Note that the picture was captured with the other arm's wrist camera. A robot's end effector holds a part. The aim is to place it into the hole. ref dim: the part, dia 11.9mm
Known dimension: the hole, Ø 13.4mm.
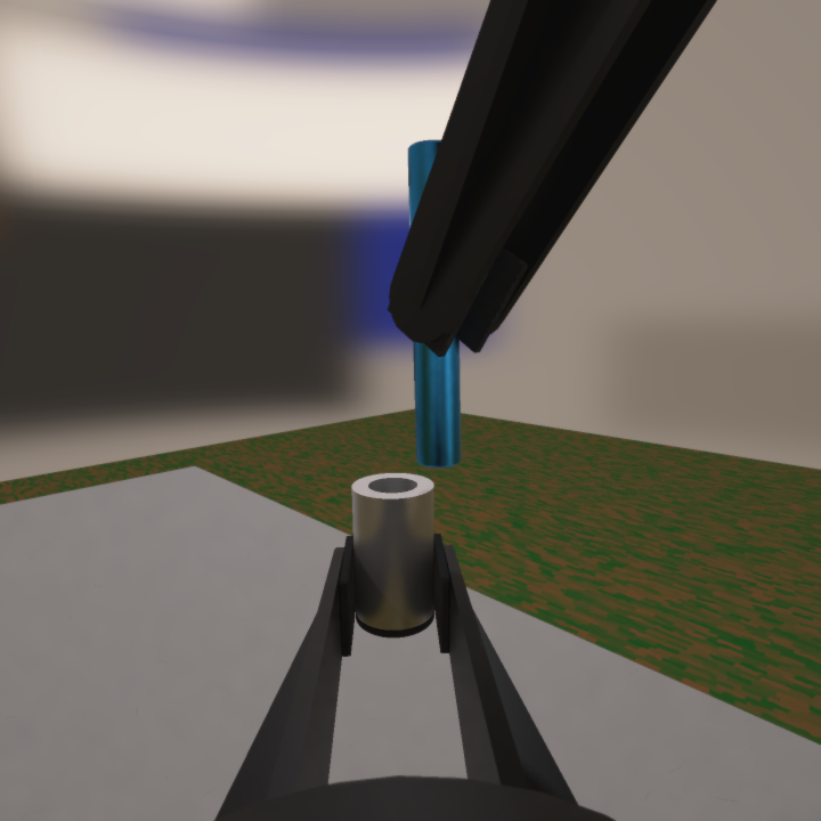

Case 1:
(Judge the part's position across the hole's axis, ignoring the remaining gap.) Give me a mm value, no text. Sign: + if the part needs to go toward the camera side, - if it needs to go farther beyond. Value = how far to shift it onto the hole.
-2
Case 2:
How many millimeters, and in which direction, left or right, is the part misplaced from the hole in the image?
12 mm, right
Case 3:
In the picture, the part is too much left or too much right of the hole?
Too much right
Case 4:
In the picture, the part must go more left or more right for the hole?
More left
